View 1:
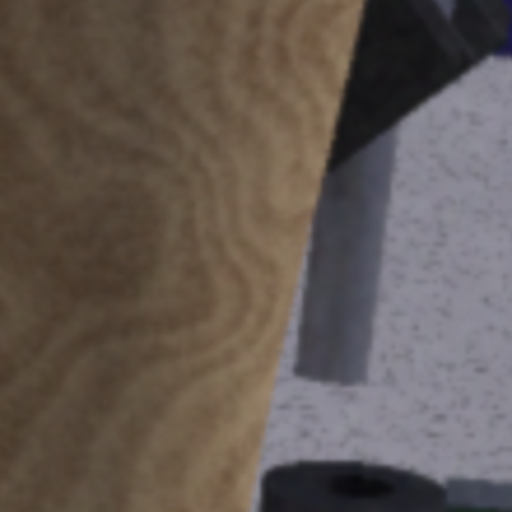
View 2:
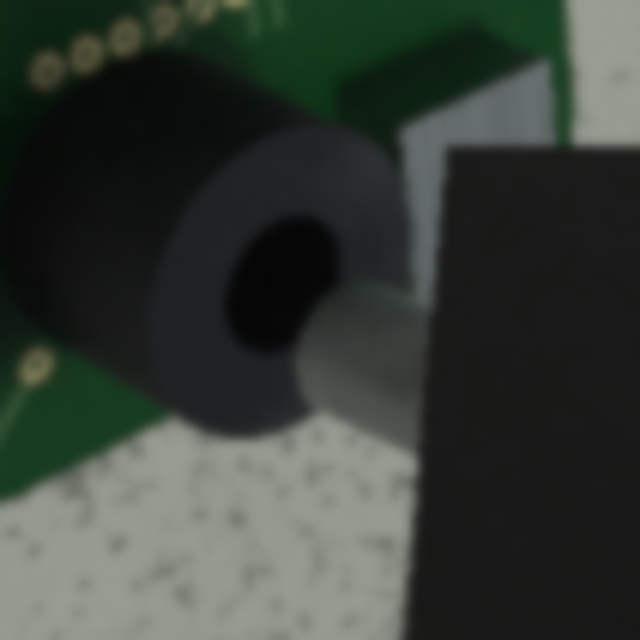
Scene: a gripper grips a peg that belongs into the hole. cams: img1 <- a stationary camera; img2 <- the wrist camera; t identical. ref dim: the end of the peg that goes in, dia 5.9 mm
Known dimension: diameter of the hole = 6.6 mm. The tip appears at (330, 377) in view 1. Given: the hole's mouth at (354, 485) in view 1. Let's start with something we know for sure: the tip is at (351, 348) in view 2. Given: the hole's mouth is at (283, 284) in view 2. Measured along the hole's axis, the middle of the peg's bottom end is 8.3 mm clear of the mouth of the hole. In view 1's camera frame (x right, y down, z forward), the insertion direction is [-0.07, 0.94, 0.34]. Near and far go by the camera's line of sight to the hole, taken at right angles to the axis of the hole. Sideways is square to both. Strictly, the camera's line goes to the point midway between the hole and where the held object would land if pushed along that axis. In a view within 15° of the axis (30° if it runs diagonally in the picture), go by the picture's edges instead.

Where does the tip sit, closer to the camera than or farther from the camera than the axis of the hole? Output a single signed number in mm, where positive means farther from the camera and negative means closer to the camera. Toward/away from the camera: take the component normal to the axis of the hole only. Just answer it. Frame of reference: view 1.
+1.6
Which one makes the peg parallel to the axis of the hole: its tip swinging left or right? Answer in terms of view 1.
Right
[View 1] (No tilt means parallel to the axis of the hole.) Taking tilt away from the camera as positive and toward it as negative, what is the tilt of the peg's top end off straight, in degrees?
+4°
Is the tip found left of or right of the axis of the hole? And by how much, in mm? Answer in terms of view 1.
Left, 2.7 mm
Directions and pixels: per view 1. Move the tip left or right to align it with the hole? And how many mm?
Right, 2.7 mm
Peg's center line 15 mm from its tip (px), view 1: (353, 191)
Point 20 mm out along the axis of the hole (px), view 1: (376, 241)
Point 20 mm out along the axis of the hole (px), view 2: (590, 459)
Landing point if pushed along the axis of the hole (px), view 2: (231, 278)
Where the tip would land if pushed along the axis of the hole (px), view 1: (321, 477)
